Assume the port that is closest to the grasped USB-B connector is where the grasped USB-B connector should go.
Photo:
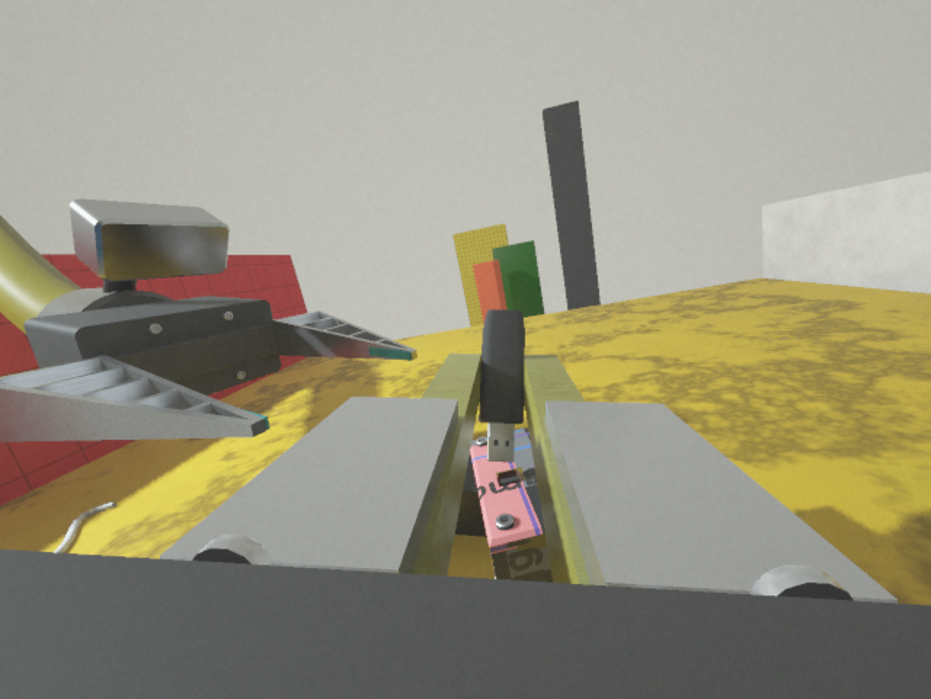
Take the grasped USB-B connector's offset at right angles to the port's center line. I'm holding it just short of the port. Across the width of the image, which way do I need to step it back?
To the right.

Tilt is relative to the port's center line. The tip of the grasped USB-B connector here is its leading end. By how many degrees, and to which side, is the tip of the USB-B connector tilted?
13° to the left

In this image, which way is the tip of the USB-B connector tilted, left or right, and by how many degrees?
Left, 13 degrees

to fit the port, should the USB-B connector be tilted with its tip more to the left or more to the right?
right

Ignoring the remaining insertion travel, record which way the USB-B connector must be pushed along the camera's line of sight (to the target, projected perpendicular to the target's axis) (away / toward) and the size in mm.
Away, 2 mm

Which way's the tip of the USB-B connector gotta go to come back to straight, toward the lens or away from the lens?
Away

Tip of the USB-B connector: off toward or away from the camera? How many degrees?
Toward, 28°

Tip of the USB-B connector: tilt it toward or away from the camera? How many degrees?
Away, 28°
